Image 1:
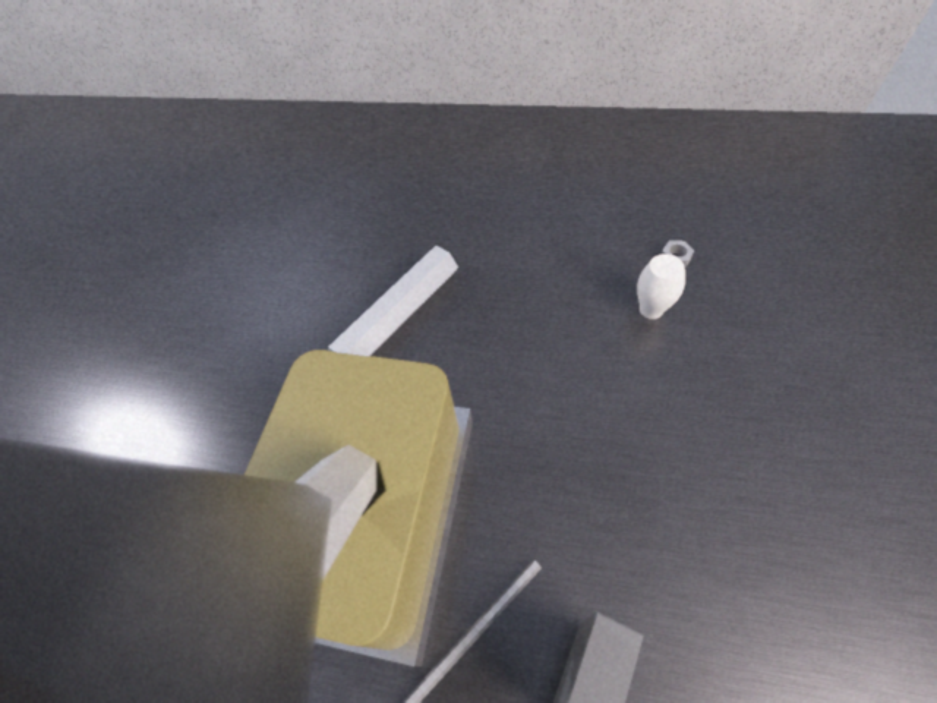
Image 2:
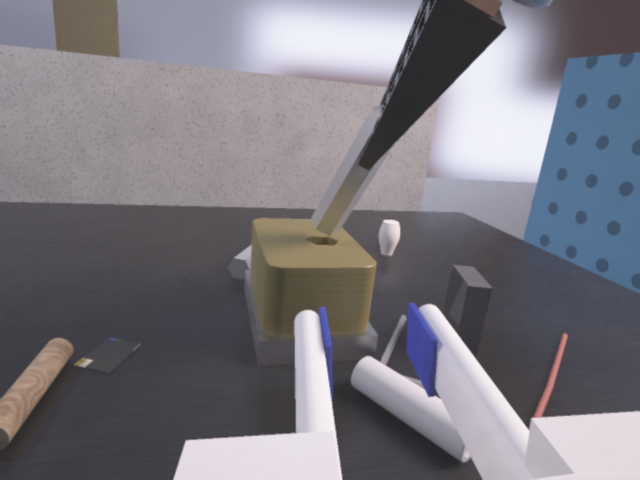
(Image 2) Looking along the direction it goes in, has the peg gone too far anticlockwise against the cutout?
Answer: No
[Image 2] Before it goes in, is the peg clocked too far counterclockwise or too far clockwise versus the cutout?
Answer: clockwise
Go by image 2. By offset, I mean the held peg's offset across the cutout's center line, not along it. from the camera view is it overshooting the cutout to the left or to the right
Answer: to the right
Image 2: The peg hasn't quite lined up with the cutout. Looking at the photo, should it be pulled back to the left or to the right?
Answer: It should be pulled back to the left.
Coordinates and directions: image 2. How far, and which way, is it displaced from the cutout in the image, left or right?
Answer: 0.9 mm right
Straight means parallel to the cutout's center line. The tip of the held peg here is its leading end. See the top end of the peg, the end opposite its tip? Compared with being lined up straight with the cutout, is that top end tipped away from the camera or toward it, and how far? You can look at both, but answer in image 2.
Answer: Toward the camera, 28 degrees.
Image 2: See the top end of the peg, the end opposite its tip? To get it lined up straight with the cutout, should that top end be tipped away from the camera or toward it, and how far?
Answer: Away from the camera, 28 degrees.
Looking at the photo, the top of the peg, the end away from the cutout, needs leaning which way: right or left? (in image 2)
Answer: left
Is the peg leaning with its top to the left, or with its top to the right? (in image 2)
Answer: Top to the right
